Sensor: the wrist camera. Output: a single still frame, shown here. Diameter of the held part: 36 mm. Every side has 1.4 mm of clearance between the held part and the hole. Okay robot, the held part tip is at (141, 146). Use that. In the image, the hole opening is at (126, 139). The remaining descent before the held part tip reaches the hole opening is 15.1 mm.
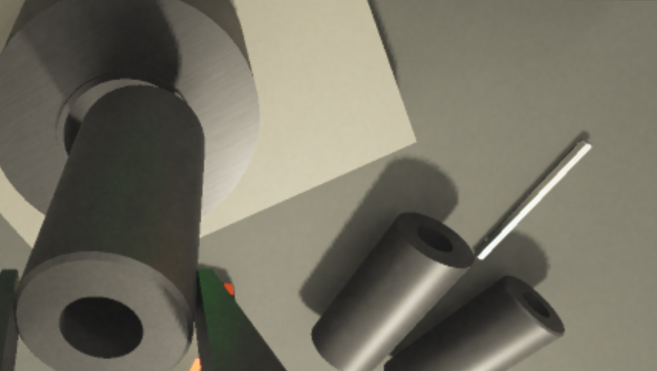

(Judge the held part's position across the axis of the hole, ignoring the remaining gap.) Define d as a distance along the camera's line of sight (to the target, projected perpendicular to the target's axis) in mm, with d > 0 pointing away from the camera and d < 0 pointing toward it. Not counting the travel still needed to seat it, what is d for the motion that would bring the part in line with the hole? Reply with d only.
7
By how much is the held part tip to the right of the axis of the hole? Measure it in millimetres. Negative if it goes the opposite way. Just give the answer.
5
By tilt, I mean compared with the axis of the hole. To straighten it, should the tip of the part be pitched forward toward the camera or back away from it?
The tip should be pitched forward toward the camera.
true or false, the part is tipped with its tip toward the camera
false
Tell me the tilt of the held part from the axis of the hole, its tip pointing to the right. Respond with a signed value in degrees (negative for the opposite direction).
5
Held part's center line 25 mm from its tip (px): (130, 193)
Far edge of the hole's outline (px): (123, 192)
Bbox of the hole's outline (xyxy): [63, 79, 189, 192]
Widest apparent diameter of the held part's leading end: 127 px
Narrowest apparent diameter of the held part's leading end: 115 px
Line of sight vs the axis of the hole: 30°
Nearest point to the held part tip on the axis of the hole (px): (124, 166)
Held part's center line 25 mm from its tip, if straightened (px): (138, 197)
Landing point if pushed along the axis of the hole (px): (142, 120)
